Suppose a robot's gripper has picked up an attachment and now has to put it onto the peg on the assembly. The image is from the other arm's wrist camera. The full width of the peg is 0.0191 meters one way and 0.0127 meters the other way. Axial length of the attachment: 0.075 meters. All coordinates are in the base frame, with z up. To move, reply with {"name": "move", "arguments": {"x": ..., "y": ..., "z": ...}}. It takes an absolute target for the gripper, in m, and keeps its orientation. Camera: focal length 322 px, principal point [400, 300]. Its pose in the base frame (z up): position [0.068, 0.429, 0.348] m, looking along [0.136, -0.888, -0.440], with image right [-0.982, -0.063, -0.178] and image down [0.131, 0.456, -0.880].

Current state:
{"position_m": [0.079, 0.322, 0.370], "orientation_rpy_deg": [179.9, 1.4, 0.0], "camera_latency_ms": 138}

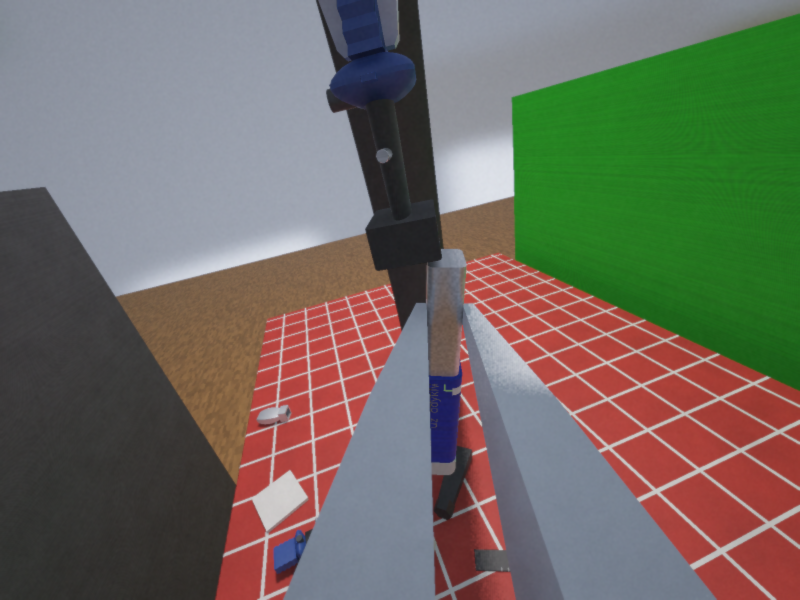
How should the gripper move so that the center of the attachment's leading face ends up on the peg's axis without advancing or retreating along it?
{"name": "move", "arguments": {"x": 0.067, "y": 0.322, "z": 0.368}}
